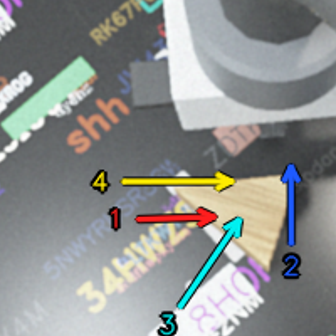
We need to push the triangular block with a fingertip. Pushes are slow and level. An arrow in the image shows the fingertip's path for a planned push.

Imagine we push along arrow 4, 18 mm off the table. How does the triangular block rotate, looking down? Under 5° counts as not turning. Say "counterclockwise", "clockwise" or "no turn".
no turn
